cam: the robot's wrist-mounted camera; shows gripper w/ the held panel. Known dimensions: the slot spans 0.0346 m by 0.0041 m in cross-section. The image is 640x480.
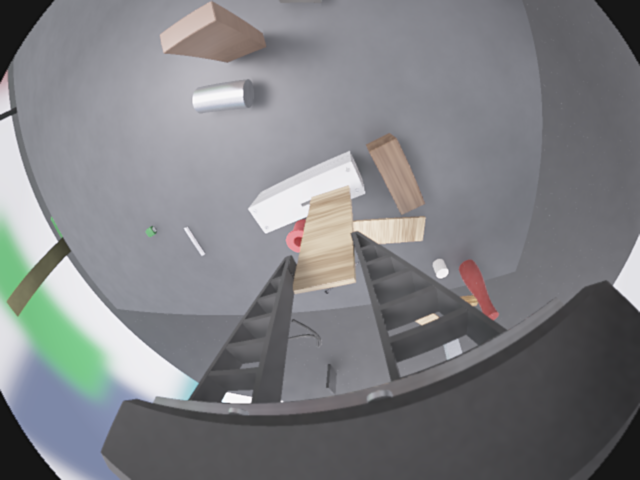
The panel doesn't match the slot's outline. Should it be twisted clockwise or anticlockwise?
anticlockwise
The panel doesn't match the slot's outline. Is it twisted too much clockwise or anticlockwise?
clockwise
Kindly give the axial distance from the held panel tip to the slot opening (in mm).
12
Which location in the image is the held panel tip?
[330, 192]
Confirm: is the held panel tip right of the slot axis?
yes
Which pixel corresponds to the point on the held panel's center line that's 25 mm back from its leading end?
[329, 208]
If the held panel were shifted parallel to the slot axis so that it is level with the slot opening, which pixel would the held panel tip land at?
[331, 186]
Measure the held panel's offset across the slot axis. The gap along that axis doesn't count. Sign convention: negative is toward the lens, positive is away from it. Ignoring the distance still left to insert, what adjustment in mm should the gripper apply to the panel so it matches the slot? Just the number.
14
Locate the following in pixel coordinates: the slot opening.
[317, 198]
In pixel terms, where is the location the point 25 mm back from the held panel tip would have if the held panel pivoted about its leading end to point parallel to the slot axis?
[328, 205]
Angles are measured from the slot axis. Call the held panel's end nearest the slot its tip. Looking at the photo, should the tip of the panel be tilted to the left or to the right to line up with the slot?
To the right.
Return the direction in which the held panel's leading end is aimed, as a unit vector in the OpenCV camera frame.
[0.06, -0.65, 0.76]
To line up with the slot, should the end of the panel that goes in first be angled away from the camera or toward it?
away
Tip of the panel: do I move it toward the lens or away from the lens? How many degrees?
Away from the lens, 5°
